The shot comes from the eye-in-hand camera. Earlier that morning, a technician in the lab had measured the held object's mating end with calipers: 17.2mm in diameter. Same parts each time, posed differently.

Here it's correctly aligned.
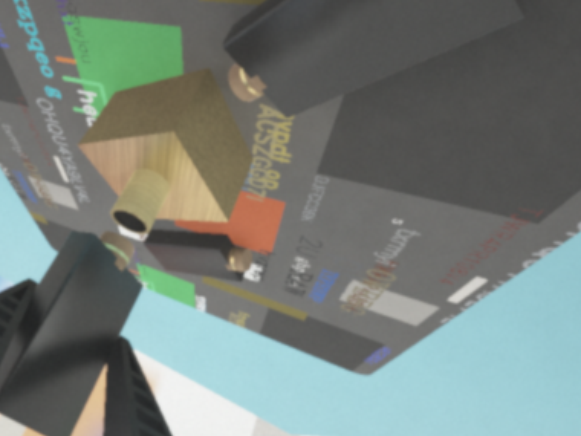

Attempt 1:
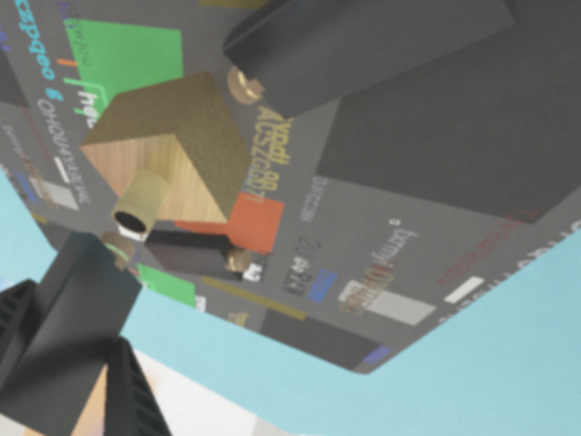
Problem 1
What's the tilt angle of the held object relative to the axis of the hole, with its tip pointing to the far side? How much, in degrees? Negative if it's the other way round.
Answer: 0
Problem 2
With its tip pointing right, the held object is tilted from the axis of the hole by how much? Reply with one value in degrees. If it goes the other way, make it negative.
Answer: 0
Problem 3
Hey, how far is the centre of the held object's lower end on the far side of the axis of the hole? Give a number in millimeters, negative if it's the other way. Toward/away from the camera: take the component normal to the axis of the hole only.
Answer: -2
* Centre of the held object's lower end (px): [118, 241]

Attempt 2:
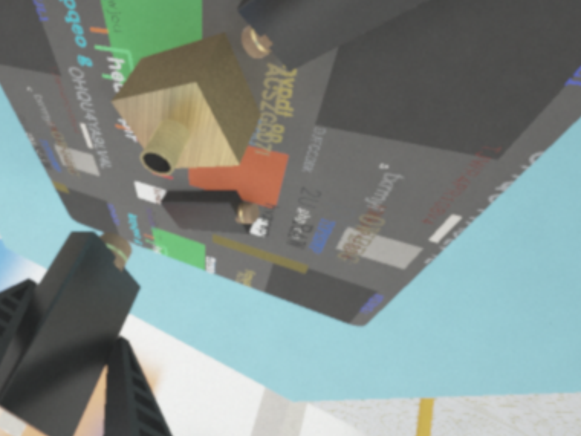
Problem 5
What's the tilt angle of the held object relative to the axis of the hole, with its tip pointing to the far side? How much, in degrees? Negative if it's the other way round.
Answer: 7
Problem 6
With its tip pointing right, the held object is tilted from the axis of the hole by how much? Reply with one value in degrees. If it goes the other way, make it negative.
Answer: -1
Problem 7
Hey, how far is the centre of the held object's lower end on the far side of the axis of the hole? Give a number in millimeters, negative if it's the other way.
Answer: -13
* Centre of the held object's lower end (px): [116, 243]

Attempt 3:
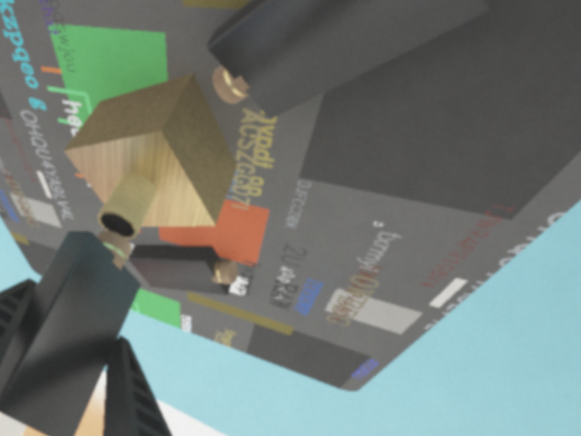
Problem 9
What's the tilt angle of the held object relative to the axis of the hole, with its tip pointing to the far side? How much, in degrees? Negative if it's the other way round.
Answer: -3
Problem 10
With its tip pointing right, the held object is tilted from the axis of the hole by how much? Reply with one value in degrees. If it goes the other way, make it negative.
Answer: -1
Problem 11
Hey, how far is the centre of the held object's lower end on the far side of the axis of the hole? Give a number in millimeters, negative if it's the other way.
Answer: 3
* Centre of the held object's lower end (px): [115, 240]

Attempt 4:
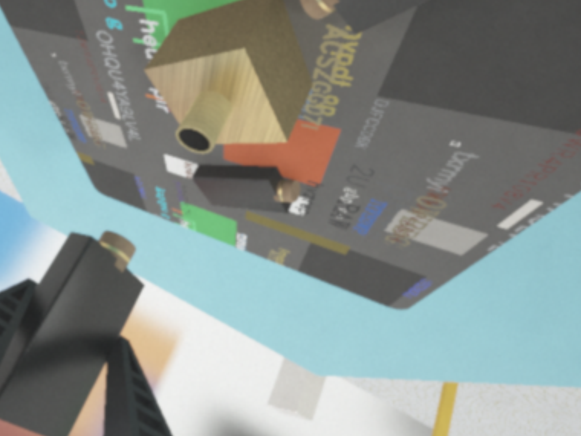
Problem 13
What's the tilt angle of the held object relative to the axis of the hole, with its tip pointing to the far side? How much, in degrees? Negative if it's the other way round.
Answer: 1
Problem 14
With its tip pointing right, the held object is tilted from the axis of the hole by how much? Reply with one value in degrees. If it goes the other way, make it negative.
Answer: -1
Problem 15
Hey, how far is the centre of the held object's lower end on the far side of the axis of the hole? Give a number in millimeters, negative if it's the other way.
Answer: -2
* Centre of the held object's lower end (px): [119, 240]

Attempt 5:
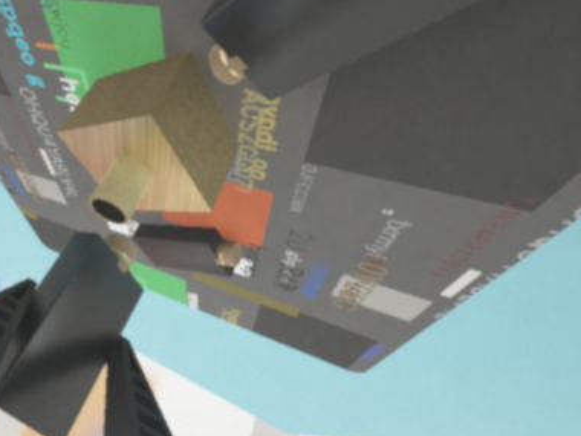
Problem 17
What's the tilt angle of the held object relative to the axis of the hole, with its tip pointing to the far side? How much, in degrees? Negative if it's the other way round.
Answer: 2
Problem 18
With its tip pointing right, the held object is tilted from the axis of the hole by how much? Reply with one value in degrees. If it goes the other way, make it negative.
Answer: 2
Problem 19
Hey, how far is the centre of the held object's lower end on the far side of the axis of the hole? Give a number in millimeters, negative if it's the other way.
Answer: 8
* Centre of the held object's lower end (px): [121, 244]
